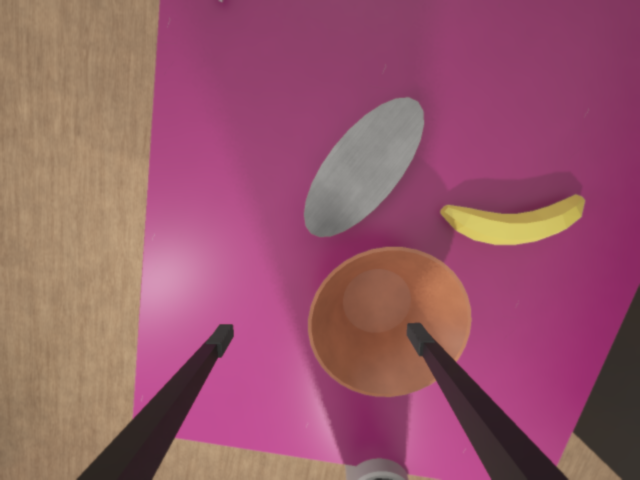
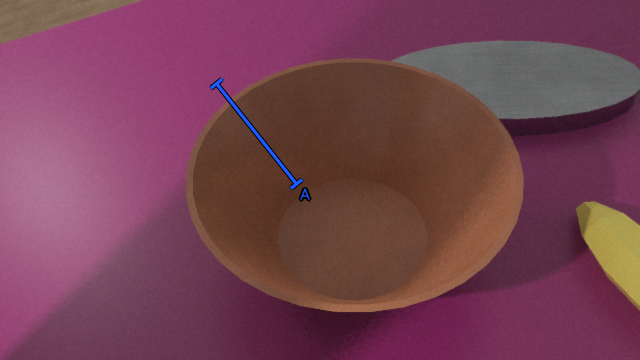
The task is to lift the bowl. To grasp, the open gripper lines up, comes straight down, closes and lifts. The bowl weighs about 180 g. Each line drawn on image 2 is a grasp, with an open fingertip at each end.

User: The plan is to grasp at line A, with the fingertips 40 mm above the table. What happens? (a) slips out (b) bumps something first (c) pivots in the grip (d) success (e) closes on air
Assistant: c
